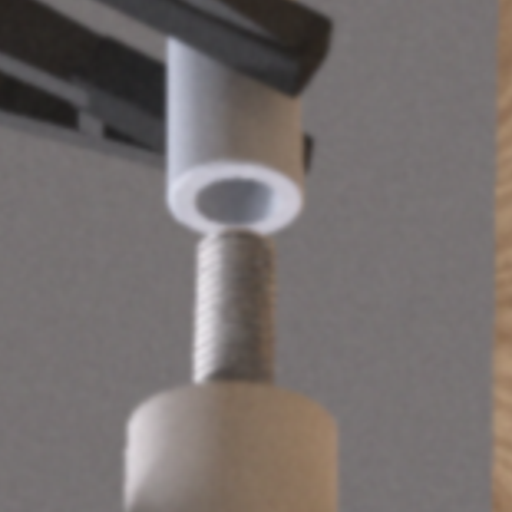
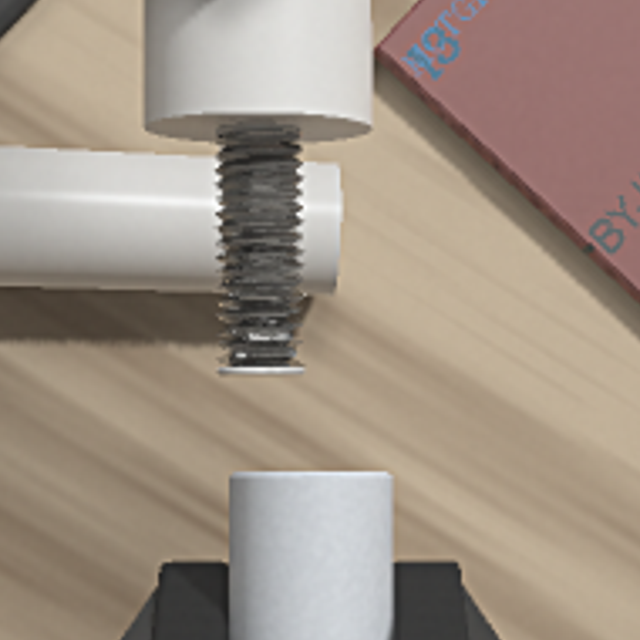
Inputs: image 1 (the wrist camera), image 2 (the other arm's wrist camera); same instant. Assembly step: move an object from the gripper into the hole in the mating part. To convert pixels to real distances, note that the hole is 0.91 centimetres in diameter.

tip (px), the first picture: [238, 247]
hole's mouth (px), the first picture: [236, 202]
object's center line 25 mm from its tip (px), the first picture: [232, 464]
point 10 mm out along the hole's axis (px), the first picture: [238, 282]
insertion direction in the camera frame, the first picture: [-0.07, -0.87, 0.48]
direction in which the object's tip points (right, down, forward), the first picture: [-0.02, -0.87, 0.49]
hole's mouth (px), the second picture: [310, 472]
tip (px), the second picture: [261, 375]
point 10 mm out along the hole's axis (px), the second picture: [310, 359]
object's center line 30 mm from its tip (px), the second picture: [258, 33]
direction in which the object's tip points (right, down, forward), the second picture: [0.01, 1.00, 0.01]
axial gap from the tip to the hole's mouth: 8.6 mm
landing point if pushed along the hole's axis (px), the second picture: [261, 472]
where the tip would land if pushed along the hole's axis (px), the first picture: [236, 178]
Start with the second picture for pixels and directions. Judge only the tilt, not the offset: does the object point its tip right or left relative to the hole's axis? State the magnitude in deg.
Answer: right, 1°
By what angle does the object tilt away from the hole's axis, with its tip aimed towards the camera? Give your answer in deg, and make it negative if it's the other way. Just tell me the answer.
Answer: -2
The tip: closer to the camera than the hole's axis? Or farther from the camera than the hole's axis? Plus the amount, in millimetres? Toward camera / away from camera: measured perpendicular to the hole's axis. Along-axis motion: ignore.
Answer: closer, 0.3 mm
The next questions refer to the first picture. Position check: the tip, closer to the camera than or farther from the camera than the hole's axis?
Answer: closer
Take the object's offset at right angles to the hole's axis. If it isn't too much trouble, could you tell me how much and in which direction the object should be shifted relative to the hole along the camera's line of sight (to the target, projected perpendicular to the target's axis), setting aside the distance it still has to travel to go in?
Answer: 4.4 mm away from the camera
